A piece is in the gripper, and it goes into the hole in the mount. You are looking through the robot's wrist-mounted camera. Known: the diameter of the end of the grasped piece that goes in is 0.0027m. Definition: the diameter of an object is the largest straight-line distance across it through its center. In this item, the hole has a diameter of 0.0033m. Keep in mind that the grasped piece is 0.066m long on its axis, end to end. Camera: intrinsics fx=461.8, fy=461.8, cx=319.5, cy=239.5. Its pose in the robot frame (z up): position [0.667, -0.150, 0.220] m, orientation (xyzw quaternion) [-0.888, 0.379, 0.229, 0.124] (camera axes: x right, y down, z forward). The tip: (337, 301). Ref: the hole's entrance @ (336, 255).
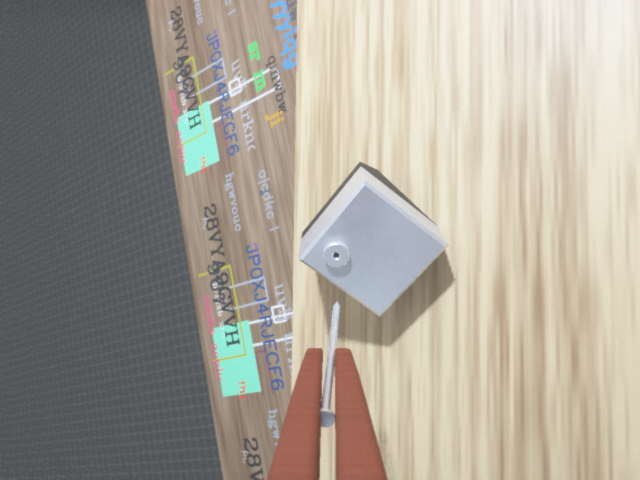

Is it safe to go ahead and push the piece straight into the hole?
No. Tilt the piece's back end 4 deg right, pivoting on its tip. Move the piece 2.7 mm closer to the camera. Then slide it straight in.
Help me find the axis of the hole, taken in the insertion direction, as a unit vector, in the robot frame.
[0.00, 0.61, -0.80]
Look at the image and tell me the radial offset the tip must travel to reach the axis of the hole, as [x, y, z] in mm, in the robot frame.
[2.1, 1.4, 1.1]
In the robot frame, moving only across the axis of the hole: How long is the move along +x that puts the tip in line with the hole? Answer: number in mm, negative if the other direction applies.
+2.1
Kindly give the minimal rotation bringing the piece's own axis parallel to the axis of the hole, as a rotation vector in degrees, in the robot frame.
[3, 2, 1]
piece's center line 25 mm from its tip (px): (333, 336)
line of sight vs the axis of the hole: 24 deg
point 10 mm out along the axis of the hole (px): (336, 264)
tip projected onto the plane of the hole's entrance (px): (336, 260)
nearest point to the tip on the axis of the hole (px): (336, 296)
